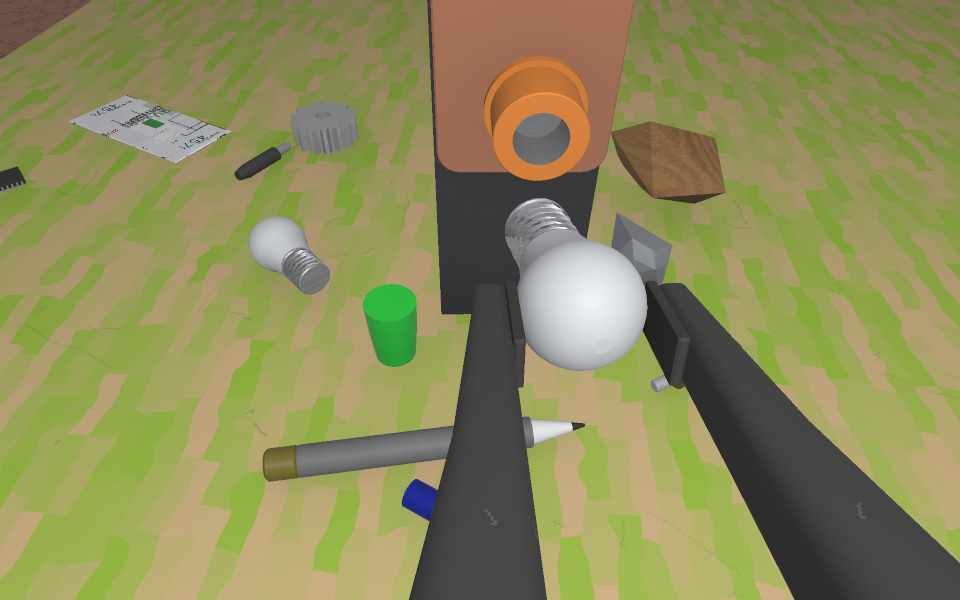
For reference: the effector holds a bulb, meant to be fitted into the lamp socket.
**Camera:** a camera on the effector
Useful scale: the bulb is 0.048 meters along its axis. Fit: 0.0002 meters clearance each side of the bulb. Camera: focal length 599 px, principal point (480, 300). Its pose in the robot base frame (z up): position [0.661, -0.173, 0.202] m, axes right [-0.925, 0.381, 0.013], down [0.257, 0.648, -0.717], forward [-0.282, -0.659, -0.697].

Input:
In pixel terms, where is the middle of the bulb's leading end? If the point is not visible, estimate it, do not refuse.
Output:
(535, 226)
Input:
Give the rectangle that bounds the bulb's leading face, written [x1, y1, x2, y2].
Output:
[506, 198, 564, 251]
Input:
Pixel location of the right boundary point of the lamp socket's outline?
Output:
(570, 133)
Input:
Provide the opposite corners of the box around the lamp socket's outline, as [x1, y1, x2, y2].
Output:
[512, 113, 570, 164]
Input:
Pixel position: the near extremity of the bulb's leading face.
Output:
(529, 200)
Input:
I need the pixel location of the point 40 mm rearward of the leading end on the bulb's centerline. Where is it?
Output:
(588, 320)
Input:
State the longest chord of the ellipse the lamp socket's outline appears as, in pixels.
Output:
59 px
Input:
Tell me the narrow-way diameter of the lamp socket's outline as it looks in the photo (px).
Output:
51 px
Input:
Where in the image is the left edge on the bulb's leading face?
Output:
(506, 234)
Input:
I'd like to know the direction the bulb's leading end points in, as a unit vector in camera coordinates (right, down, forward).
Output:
[-0.20, -0.58, 0.79]
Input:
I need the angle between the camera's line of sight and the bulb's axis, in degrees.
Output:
33.3°
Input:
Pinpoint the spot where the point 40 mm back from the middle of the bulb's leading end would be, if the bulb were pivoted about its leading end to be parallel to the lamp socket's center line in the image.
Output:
(552, 342)
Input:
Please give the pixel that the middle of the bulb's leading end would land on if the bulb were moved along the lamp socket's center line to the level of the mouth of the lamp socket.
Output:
(523, 146)
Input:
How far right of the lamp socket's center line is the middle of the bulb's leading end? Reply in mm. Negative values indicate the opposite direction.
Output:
-5.7
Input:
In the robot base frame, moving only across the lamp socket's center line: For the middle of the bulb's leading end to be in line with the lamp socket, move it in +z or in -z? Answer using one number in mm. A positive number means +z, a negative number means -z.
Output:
2.3
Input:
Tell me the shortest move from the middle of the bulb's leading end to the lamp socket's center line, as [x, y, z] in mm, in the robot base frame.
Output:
[-4.9, 1.9, 2.3]
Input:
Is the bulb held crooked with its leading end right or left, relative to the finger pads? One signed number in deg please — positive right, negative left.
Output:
-9.8
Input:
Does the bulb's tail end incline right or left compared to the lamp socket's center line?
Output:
Right
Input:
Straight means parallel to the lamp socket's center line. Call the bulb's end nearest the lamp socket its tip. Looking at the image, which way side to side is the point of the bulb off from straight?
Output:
Left
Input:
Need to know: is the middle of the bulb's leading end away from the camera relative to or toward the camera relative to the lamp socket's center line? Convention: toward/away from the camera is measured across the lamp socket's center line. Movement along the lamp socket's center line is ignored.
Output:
Away
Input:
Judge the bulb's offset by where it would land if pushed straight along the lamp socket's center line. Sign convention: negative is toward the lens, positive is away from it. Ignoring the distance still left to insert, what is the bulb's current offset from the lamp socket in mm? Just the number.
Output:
1.1
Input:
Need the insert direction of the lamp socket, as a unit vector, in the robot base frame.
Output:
[-0.36, -0.93, 0.00]
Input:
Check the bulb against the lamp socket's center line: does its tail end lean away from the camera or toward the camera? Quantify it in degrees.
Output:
Toward, 5.8°
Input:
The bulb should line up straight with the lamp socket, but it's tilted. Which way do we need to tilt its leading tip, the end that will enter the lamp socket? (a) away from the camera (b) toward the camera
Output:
b
